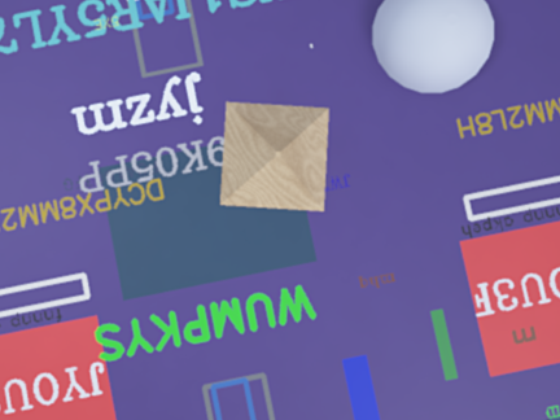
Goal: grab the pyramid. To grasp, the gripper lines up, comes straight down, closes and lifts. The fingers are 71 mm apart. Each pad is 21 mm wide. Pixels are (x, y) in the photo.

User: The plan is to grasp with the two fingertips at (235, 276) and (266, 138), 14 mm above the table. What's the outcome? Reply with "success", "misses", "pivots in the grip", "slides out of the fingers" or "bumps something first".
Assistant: bumps something first
